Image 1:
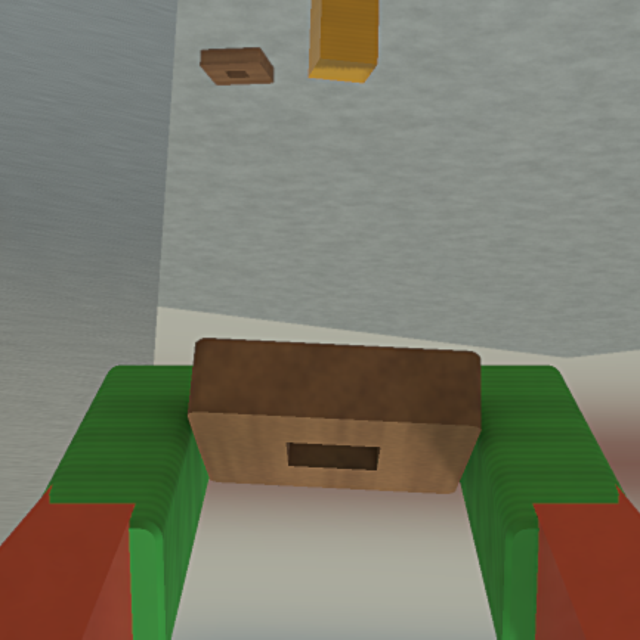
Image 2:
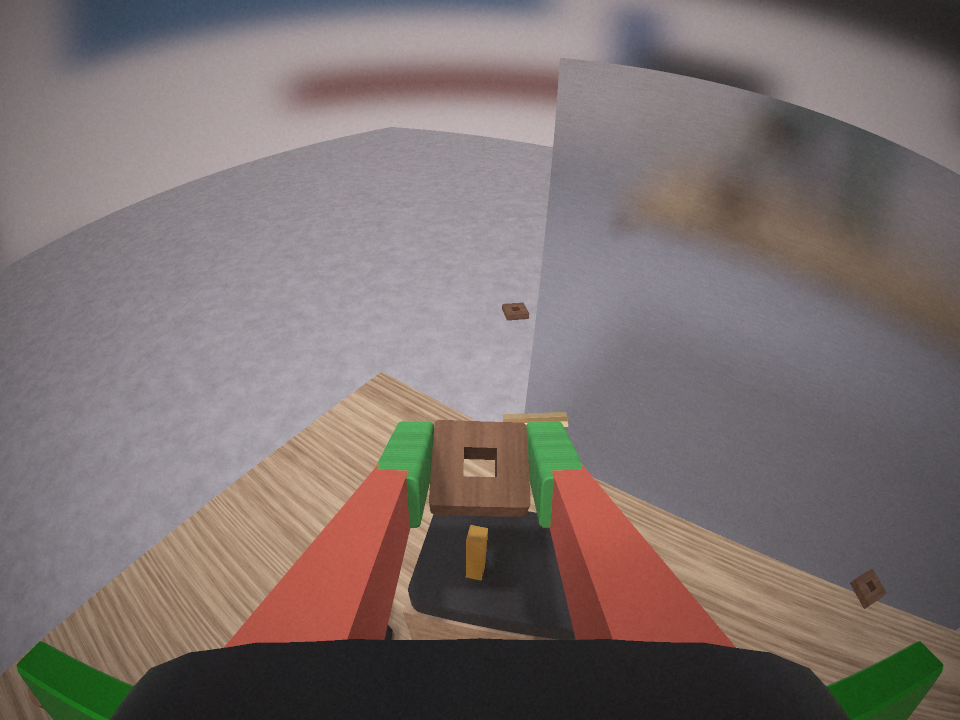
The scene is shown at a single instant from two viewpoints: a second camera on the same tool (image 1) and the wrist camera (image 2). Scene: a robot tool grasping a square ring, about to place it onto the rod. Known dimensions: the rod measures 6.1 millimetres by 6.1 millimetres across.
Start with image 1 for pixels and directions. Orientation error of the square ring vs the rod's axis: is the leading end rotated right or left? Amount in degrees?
1 degree right

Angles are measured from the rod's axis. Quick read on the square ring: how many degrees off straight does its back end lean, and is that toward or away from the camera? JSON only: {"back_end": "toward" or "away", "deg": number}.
{"back_end": "toward", "deg": 12}

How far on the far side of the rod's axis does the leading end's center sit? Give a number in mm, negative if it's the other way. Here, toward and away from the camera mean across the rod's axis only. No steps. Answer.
0

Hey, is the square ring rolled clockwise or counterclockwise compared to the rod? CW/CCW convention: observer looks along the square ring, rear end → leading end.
counterclockwise

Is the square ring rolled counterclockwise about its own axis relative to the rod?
yes

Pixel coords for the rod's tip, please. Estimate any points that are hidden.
[342, 71]

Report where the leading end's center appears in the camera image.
[336, 387]

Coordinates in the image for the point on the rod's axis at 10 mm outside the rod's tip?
[339, 163]

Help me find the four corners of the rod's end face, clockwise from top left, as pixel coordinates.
[319, 58], [377, 64], [363, 83], [308, 77]

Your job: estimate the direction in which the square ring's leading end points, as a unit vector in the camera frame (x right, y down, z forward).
[0.05, -0.89, 0.45]

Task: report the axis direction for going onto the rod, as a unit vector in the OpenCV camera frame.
[0.03, -0.97, 0.24]

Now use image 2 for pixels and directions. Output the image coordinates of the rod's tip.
[477, 534]

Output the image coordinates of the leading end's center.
[479, 473]

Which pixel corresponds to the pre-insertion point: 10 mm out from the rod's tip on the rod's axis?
[478, 517]

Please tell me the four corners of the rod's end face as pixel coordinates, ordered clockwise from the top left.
[470, 524], [488, 528], [484, 543], [466, 539]

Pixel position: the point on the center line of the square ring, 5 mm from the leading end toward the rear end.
[480, 465]

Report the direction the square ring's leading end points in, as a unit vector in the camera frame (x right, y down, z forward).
[-0.05, 0.65, 0.76]

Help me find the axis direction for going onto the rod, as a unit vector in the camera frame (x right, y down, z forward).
[-0.03, 0.80, 0.60]

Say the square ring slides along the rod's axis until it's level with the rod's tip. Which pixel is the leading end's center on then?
[476, 534]

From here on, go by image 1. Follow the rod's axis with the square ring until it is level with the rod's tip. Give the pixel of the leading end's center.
[345, 70]

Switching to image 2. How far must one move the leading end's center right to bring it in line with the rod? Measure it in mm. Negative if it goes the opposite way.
0

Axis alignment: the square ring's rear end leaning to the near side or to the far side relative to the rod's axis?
near side

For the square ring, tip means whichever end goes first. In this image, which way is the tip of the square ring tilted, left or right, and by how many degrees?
Left, 2 degrees

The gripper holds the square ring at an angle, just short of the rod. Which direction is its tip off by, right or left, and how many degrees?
Left, 2 degrees
